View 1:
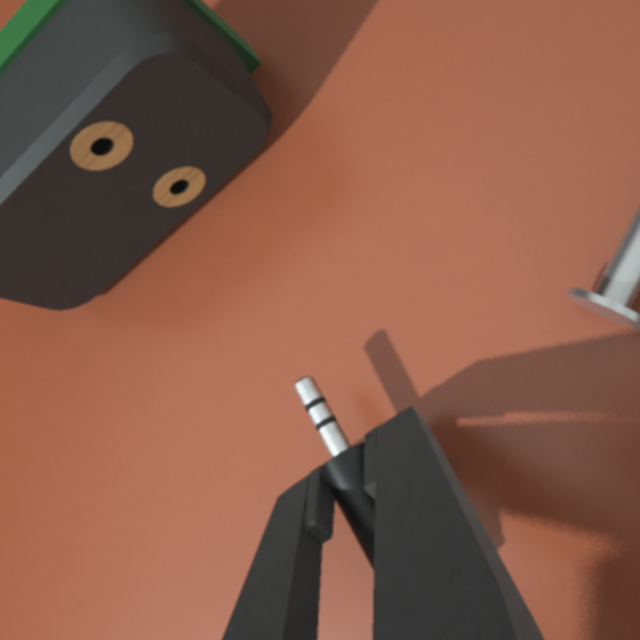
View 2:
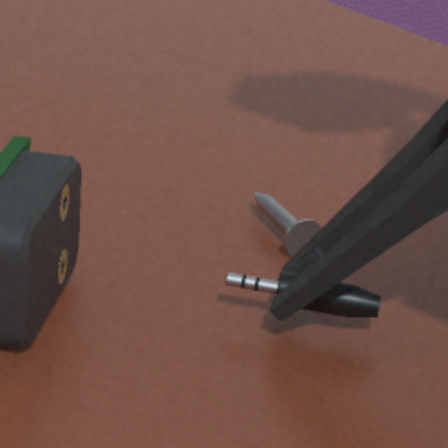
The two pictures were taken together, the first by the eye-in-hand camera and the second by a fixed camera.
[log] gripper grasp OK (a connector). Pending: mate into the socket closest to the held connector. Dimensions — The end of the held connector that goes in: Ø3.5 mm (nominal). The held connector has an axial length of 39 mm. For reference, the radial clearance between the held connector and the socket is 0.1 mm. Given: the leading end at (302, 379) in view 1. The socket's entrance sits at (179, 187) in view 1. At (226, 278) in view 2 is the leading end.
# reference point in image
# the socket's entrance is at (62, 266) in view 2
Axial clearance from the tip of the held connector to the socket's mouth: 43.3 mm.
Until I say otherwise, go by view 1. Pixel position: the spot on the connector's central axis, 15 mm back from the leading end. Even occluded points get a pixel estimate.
(347, 462)
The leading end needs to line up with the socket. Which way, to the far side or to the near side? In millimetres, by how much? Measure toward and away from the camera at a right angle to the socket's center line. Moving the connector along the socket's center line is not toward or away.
2.5 mm to the far side
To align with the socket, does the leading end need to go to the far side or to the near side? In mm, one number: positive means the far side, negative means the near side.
2.5
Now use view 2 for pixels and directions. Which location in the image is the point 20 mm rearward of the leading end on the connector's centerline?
(302, 292)
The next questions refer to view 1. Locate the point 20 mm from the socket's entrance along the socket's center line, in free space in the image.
(227, 277)
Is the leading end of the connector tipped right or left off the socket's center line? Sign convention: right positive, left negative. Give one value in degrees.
0
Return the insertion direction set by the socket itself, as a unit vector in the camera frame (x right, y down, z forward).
[-0.47, -0.85, 0.25]
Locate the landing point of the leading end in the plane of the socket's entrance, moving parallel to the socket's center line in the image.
(188, 171)
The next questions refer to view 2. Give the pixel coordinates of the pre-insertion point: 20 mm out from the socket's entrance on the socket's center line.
(135, 276)
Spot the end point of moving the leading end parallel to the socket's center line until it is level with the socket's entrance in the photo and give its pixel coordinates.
(66, 257)
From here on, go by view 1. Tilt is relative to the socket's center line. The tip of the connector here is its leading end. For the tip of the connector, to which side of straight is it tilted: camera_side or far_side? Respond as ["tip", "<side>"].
["tip", "camera_side"]
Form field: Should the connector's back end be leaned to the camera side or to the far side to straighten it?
The back end should be leaned 3° to the camera side.
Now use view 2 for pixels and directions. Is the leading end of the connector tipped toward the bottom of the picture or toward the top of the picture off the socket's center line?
Up
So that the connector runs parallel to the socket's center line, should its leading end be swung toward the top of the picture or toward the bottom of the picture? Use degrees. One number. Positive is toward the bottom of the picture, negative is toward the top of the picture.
3
